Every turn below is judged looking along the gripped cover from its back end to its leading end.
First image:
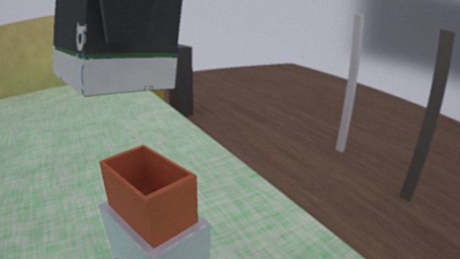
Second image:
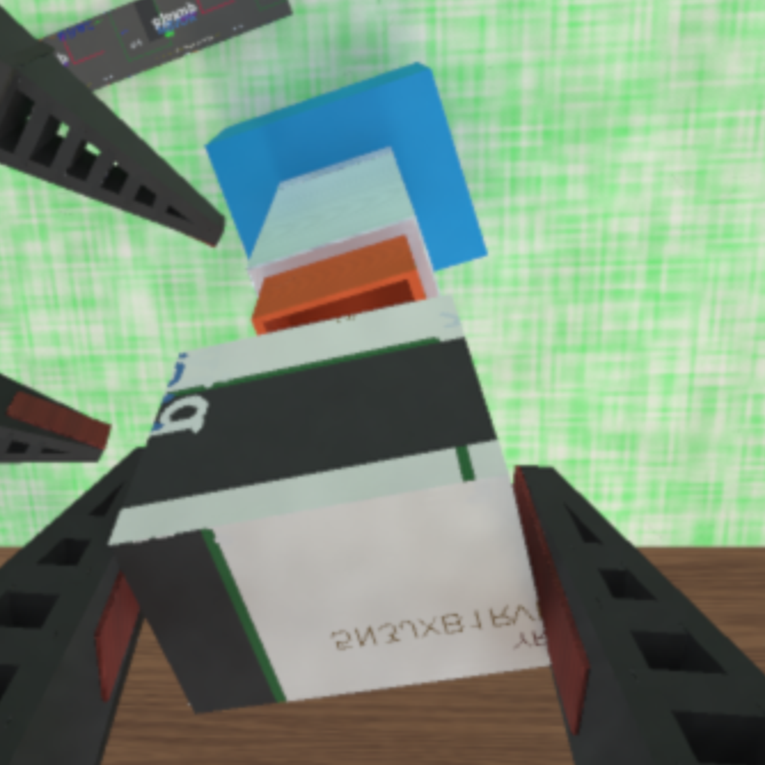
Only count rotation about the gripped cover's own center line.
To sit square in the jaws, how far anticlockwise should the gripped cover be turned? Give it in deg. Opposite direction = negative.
-15.6
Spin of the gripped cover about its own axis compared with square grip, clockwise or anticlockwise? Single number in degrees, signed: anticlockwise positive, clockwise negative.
15.6
